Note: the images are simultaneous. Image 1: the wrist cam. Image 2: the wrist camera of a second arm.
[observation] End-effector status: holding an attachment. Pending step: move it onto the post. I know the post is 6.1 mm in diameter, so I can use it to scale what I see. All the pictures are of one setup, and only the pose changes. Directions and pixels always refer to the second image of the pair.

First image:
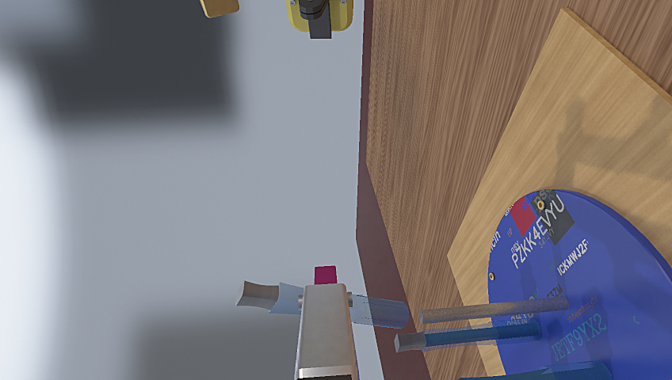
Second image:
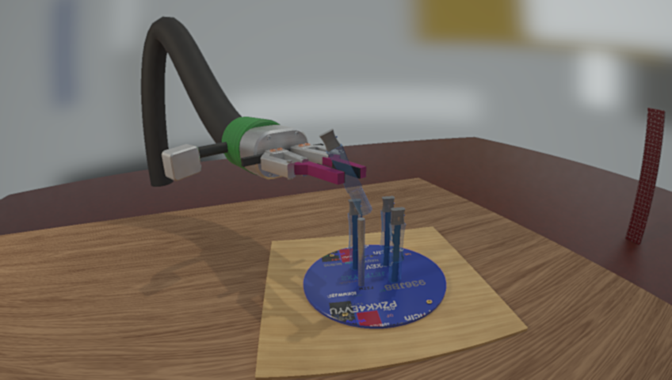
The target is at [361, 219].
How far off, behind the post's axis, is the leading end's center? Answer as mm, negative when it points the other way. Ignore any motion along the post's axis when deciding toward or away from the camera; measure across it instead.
-2
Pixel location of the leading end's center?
[365, 211]
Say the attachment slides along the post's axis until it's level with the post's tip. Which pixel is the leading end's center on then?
[365, 220]
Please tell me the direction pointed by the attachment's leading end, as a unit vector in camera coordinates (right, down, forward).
[0.44, 0.83, 0.35]

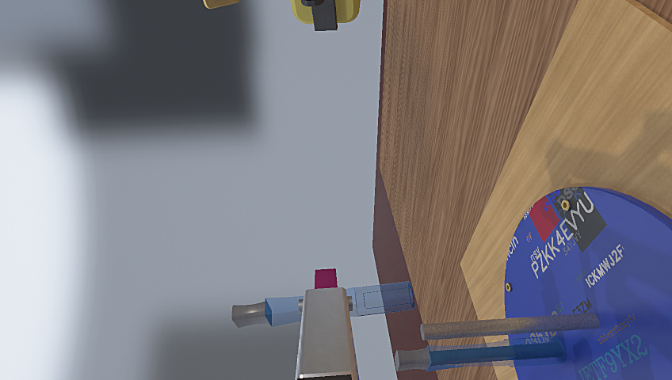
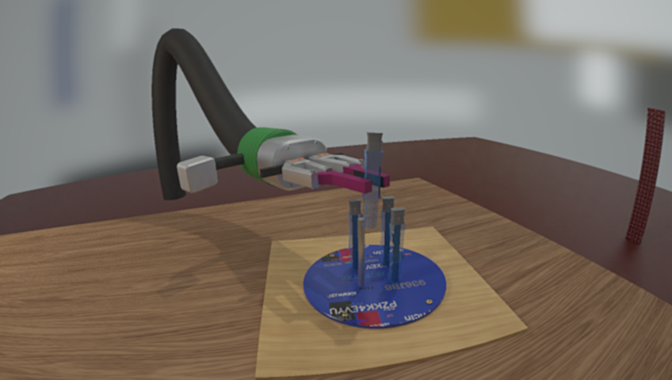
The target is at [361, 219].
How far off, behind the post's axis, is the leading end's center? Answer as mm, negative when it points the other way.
-16
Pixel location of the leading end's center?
[369, 226]
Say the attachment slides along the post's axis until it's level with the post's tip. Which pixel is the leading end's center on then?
[369, 226]
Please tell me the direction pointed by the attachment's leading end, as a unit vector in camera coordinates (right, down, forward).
[-0.03, 0.96, 0.27]

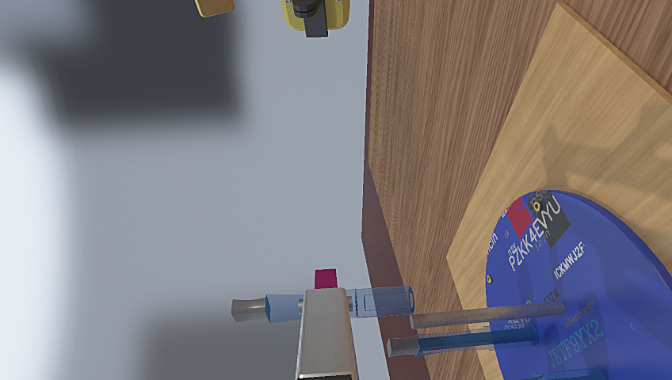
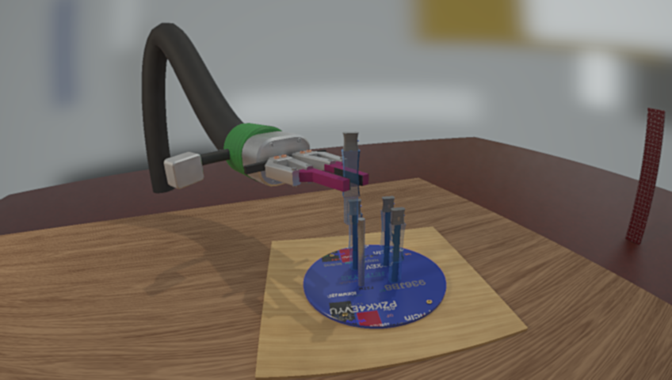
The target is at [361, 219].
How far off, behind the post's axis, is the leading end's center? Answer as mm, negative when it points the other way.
-8
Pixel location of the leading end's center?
[351, 222]
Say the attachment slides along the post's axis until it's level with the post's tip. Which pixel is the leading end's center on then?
[351, 222]
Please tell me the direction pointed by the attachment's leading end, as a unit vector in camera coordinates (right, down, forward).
[0.02, 0.94, 0.33]

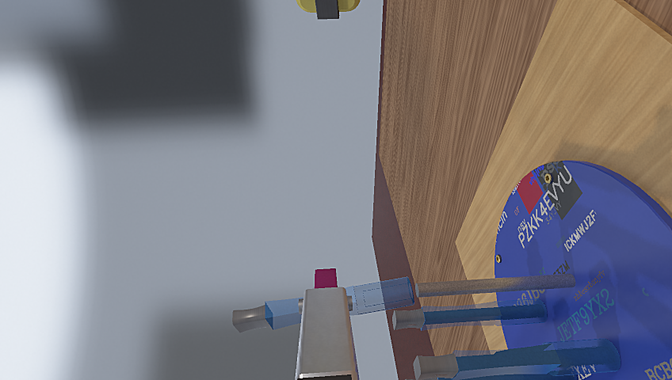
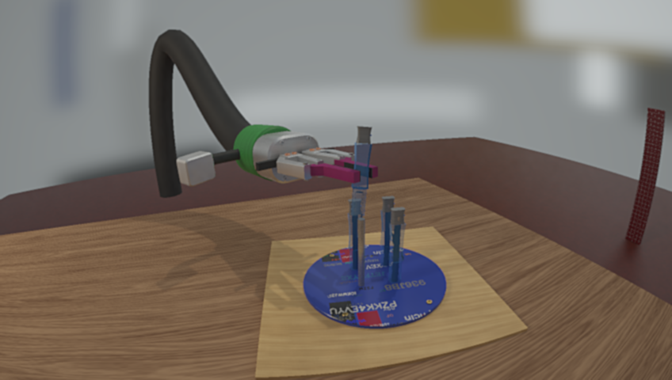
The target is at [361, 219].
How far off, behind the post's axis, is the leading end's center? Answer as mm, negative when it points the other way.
1
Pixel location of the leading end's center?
[357, 215]
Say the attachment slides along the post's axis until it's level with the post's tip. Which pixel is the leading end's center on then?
[357, 218]
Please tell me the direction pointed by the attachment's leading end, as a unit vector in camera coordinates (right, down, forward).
[-0.06, 0.97, 0.22]

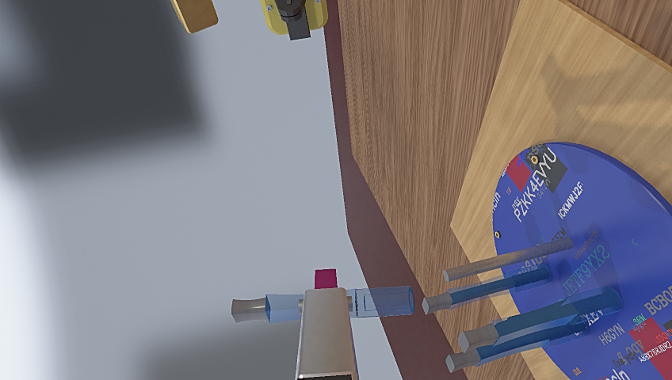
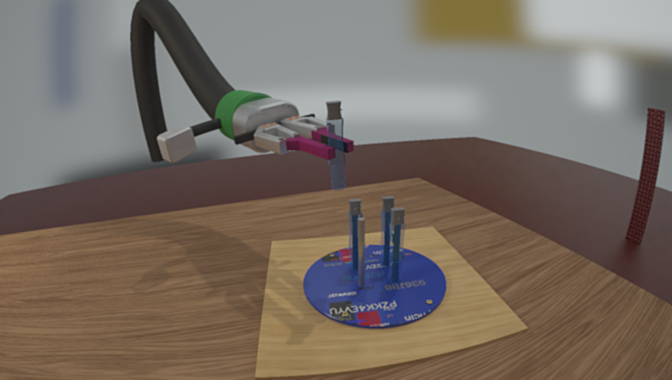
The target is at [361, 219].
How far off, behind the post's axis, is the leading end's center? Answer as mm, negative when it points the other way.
11
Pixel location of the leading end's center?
[338, 187]
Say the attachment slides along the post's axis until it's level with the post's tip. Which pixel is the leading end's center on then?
[339, 214]
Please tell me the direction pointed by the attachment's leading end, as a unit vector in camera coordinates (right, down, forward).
[0.06, 0.88, 0.48]
